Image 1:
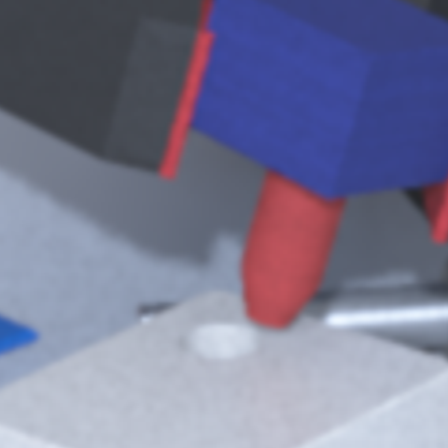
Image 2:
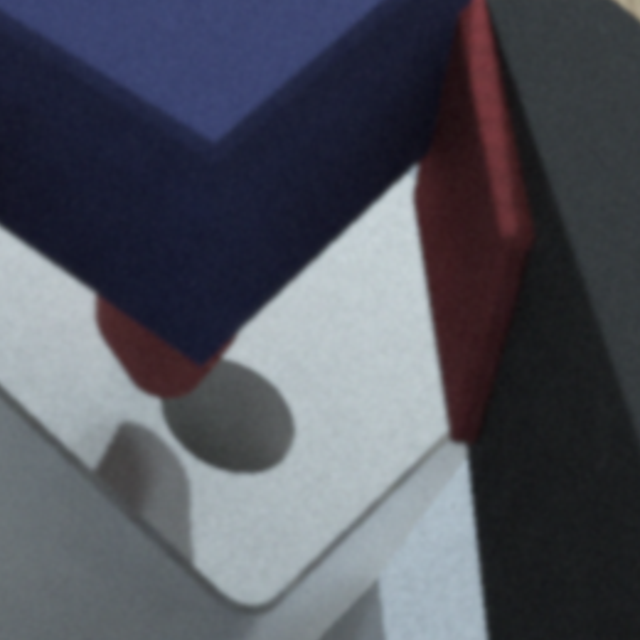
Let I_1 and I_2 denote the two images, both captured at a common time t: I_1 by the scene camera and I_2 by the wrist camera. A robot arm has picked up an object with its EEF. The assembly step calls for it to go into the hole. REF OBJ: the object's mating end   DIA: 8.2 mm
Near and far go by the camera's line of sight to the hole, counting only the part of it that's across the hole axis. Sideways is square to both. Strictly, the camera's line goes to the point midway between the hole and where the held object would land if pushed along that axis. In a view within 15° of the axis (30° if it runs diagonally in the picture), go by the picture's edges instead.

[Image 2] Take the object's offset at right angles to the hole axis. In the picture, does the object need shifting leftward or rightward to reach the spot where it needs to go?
It needs shifting rightward.

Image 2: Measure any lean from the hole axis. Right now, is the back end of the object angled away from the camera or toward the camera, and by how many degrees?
Toward the camera, 9.1 degrees

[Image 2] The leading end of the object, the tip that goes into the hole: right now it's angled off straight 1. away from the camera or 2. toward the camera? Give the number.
1

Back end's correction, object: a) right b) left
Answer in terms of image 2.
a

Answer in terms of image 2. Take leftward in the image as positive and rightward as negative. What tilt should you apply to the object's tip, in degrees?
14.2°

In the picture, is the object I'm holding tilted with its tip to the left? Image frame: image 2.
No
